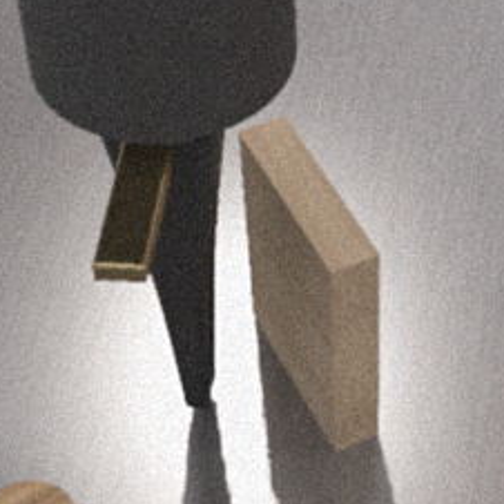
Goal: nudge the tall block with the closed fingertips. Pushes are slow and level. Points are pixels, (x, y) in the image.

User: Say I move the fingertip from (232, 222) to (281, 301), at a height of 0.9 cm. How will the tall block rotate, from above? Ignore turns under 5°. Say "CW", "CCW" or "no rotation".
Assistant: no rotation
